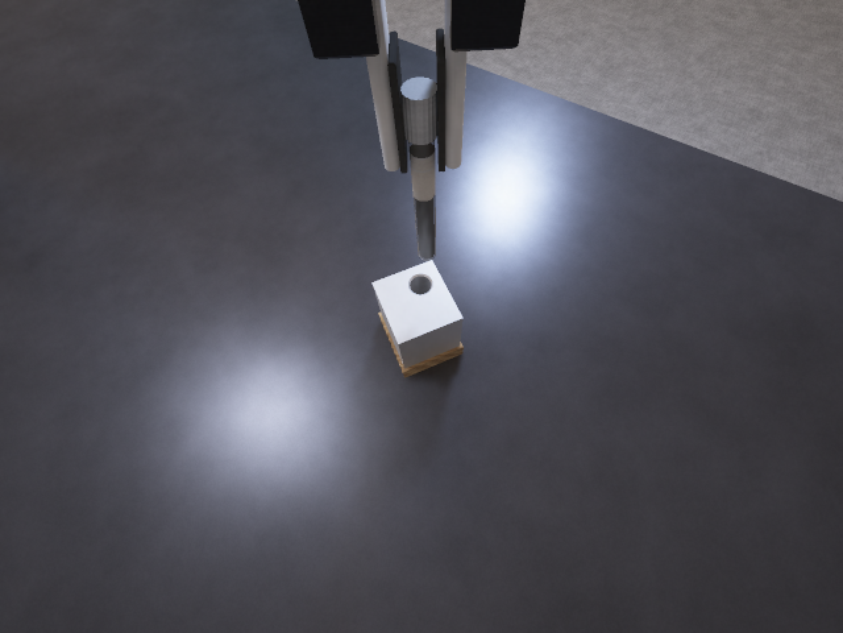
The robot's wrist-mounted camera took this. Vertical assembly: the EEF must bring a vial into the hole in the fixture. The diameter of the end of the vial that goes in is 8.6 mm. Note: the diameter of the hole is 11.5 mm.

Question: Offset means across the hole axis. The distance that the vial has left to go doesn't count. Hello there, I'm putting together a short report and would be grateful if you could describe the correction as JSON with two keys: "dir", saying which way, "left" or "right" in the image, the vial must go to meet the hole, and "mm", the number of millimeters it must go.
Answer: {"dir": "left", "mm": 4.5}

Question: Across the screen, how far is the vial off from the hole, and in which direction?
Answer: 4.5 mm to the right

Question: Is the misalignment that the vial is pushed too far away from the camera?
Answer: Yes

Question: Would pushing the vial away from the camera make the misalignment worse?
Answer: Yes
